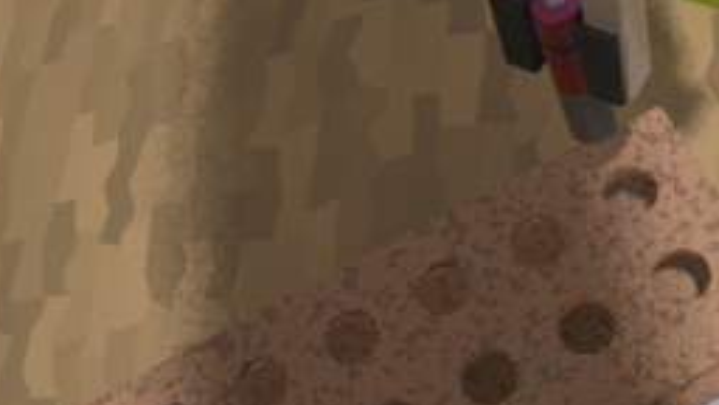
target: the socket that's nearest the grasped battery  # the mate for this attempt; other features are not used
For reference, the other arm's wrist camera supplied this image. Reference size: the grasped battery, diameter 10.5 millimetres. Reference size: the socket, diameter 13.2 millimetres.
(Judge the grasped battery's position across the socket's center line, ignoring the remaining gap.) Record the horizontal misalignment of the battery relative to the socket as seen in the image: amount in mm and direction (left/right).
5.7 mm left

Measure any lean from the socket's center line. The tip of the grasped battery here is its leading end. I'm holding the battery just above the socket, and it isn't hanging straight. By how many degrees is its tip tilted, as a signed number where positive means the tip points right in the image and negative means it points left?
3°

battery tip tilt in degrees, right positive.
3

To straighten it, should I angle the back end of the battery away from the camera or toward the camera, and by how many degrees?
Toward the camera, 2 degrees

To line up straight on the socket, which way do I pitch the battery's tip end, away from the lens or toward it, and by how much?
Away from the lens, 2°

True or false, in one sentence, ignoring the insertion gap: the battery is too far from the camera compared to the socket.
True, it is too far from the camera.

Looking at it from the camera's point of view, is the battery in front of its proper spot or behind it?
behind
